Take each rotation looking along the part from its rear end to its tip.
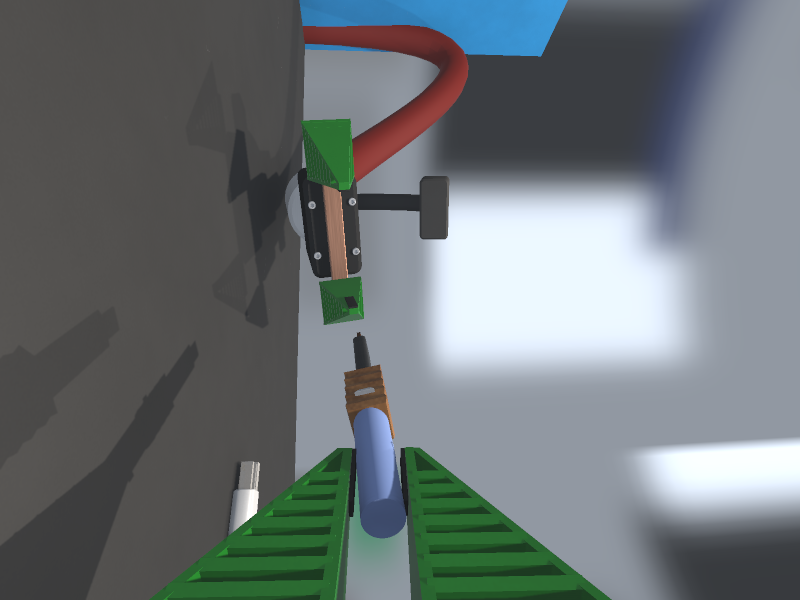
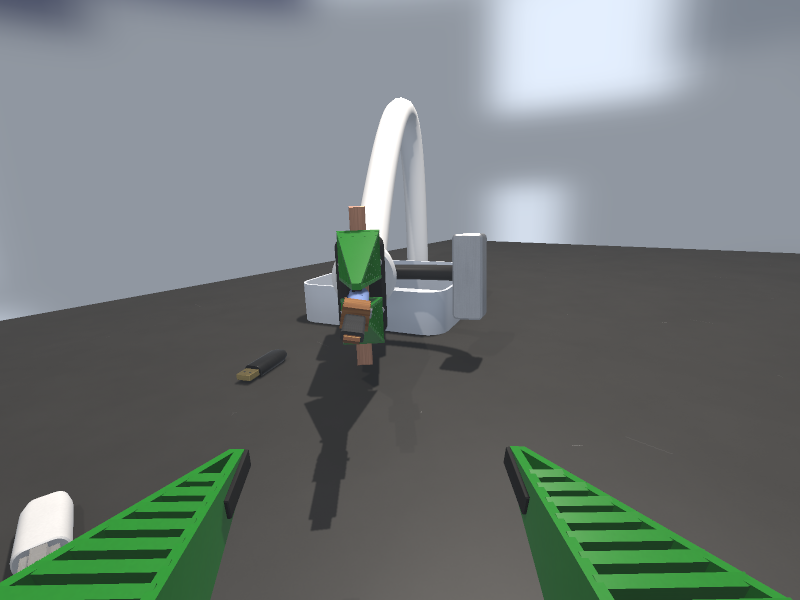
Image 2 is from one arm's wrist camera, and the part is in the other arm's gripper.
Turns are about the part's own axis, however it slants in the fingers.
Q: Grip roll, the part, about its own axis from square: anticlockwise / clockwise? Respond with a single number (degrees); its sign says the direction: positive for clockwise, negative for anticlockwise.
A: -11
